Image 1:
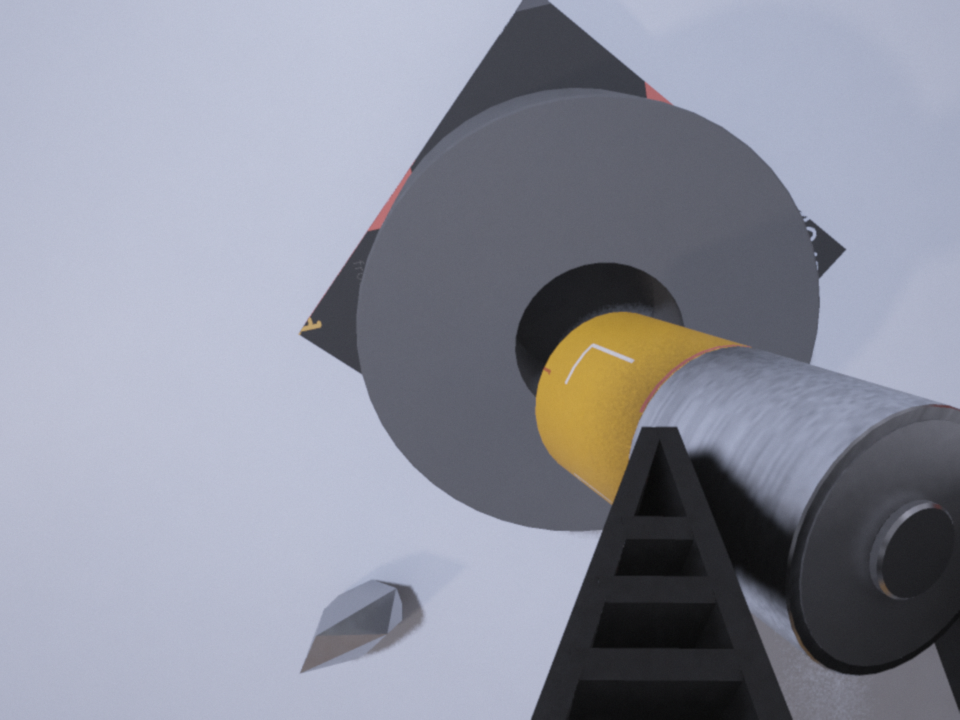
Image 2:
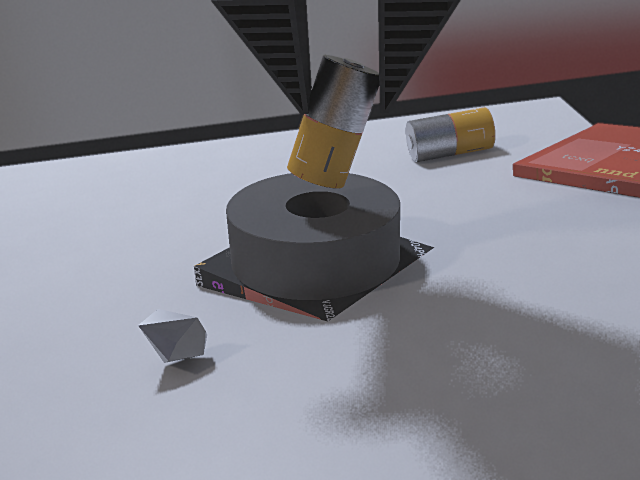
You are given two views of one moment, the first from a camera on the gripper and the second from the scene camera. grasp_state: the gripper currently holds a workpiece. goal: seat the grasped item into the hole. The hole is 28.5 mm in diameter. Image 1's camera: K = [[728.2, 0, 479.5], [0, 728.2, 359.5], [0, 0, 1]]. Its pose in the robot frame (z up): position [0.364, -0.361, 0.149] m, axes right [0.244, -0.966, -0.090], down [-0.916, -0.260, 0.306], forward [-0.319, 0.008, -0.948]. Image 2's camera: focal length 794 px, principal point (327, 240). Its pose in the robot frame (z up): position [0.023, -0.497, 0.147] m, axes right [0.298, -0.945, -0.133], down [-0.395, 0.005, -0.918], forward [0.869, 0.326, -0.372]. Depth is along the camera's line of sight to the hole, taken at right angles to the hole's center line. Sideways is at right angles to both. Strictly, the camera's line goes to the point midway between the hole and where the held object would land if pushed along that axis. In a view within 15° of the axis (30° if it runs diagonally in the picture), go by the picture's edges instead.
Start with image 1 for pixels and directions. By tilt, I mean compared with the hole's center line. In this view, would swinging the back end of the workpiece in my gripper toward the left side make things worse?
No
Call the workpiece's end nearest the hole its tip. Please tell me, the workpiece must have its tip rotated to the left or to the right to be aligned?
To the right.
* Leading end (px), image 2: (315, 176)
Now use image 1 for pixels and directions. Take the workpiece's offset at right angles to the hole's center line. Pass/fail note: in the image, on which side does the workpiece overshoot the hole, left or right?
Left
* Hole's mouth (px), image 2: (317, 204)
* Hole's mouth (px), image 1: (599, 345)
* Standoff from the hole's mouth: 14 mm
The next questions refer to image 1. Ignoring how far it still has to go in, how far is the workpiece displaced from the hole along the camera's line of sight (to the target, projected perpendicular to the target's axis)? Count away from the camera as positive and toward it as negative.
+2 mm
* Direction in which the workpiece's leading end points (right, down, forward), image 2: [-0.32, 0.90, 0.31]
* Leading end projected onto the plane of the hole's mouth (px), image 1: (597, 360)
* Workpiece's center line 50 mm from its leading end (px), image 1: (905, 546)
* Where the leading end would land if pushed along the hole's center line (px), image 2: (316, 206)
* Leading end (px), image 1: (612, 396)
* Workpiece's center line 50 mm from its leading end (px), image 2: (353, 64)
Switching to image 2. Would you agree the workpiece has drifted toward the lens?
Yes
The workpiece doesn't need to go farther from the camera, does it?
Yes, it does.
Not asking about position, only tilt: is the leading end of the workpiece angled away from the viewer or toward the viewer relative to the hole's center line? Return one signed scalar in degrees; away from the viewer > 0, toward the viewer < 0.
-7.0
